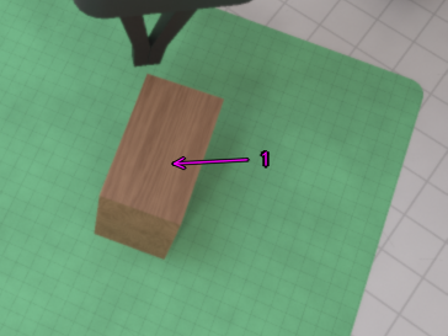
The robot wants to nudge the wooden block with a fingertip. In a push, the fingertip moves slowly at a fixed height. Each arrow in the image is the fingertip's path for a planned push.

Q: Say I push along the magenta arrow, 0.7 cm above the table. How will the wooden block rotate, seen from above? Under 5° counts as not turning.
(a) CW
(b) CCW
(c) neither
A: b
